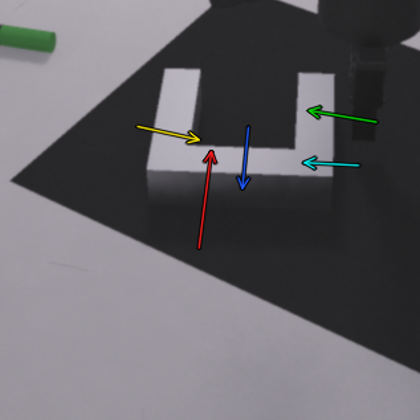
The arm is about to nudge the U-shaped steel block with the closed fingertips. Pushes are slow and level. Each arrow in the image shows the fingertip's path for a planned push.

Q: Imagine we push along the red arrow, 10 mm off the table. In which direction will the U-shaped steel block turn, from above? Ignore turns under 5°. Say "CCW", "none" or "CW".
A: CW

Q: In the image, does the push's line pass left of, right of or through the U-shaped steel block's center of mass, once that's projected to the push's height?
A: Left of it

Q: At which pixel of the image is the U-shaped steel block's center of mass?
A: [243, 146]

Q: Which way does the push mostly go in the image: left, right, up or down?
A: up

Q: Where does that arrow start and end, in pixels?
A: From [198, 248] to [211, 151]
